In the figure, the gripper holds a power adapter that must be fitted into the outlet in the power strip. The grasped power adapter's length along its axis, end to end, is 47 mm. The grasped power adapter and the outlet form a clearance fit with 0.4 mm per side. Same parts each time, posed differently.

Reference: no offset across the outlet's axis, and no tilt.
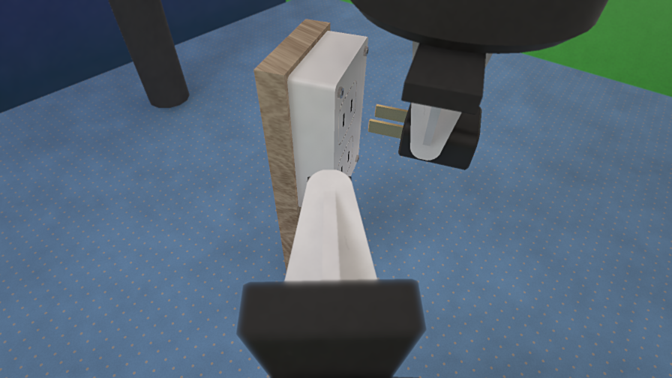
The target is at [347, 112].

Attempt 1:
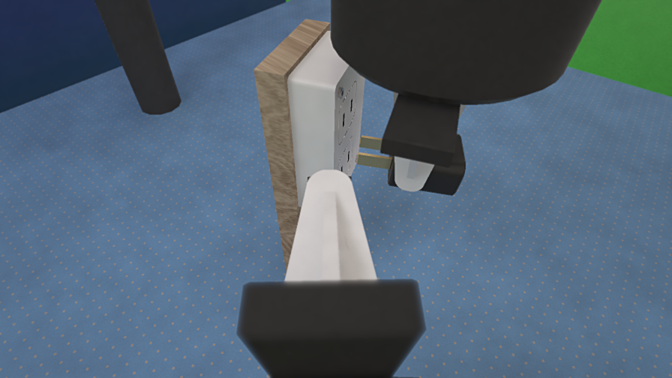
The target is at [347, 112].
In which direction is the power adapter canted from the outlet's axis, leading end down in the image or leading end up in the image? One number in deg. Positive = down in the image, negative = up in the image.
+3

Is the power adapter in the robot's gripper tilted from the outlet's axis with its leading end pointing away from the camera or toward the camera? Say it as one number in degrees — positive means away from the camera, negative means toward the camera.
-11

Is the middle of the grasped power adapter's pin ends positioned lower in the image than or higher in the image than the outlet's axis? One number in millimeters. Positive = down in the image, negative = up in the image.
+15.8

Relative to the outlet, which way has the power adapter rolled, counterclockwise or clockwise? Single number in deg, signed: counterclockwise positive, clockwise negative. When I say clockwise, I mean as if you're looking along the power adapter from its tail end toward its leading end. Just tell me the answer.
0

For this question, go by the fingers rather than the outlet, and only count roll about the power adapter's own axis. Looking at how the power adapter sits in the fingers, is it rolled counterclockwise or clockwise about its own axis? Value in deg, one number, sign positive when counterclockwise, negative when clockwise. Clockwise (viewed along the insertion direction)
0
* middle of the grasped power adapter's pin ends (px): [358, 149]
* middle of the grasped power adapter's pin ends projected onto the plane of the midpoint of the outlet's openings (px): [340, 145]
